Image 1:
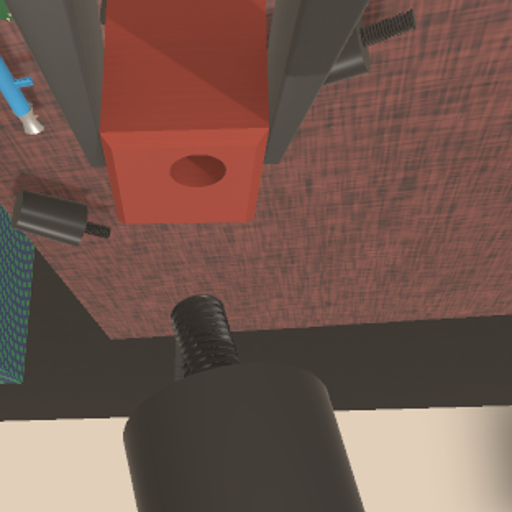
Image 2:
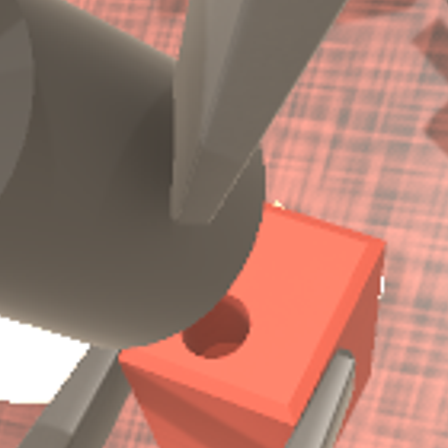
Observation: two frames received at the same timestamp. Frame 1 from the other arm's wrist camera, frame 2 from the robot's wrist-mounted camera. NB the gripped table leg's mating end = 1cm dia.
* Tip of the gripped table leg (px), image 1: (196, 311)
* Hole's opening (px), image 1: (197, 171)
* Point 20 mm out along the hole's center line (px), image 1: (197, 268)
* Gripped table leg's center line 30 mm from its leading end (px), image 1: (234, 457)
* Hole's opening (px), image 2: (215, 325)
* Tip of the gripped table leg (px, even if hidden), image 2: (208, 241)
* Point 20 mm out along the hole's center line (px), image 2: (204, 277)
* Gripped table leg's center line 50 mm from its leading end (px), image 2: (22, 164)
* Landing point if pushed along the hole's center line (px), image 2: (222, 311)
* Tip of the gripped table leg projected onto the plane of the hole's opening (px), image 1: (197, 178)
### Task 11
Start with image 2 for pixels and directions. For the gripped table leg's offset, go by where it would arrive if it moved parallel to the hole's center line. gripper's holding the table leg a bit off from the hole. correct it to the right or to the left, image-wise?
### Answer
to the left
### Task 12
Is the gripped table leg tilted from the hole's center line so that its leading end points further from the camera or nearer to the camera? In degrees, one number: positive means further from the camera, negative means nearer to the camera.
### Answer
+7
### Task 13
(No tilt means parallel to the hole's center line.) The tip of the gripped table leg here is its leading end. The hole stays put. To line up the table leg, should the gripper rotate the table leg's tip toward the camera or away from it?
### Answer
Rotate the tip 7° toward the camera.
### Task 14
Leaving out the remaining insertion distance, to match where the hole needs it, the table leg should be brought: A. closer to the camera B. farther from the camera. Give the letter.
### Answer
A
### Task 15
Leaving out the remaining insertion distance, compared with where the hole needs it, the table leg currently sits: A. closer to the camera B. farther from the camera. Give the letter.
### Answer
B
